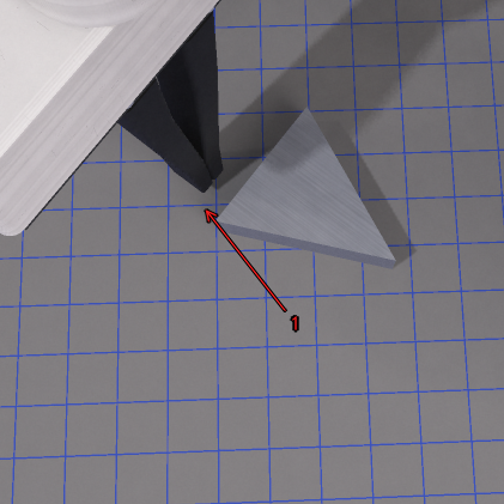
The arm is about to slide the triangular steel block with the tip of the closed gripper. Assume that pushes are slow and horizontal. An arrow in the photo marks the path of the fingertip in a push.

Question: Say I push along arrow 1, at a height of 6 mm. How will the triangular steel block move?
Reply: It slides, and turns clockwise by about 15° (seen from above).
